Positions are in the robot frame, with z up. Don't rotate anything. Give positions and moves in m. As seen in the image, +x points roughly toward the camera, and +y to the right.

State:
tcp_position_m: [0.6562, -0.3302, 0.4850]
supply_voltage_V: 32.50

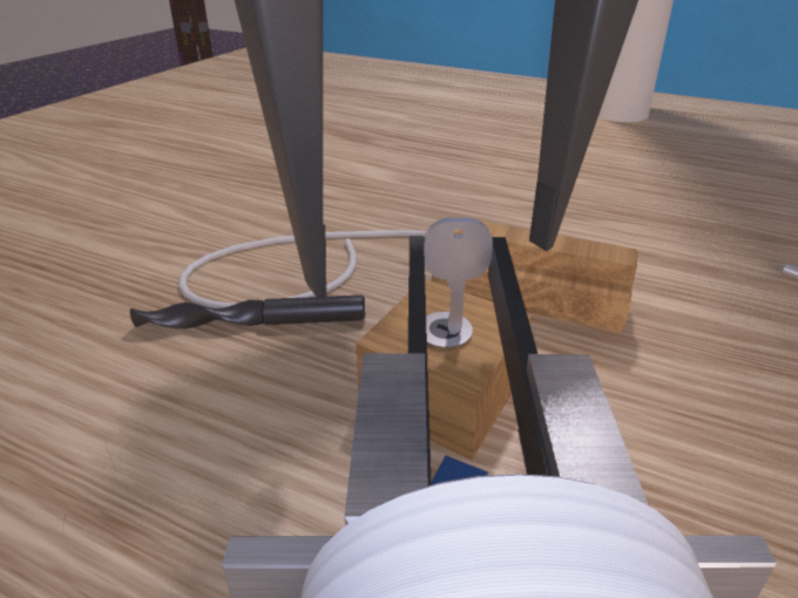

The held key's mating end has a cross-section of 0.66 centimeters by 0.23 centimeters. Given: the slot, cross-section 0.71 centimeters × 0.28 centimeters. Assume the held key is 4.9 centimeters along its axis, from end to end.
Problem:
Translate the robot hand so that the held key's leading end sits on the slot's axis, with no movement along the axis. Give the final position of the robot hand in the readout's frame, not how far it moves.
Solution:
[0.6538, -0.3330, 0.4850]
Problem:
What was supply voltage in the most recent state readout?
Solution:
32.50 V
